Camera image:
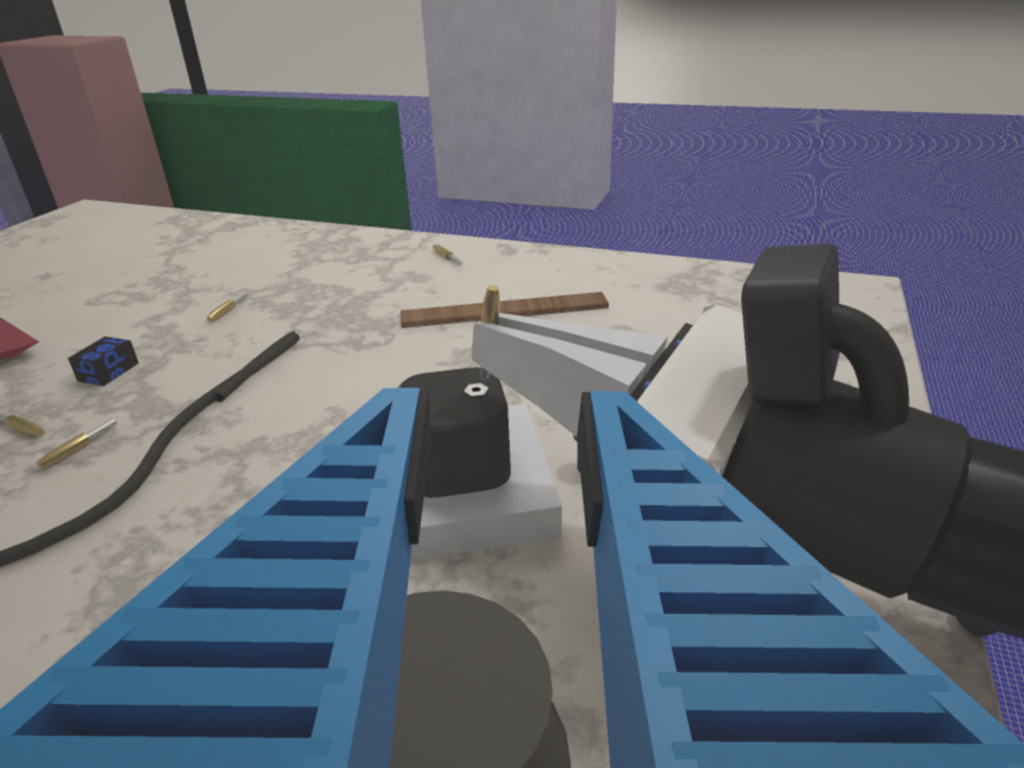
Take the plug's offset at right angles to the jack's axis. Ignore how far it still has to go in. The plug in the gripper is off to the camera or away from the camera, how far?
To the camera, 2.4 mm.
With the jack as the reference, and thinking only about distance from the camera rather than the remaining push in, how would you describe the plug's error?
Closer to the camera than the target
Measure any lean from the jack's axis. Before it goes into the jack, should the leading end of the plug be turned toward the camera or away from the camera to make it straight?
toward
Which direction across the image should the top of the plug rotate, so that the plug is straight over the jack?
Left
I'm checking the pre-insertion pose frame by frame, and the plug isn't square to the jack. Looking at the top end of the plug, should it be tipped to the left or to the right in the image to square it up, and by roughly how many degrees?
To the left, about 8°
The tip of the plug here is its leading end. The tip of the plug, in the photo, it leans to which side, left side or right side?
left
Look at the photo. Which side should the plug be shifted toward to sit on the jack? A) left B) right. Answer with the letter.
A
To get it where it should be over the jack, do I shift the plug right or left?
left
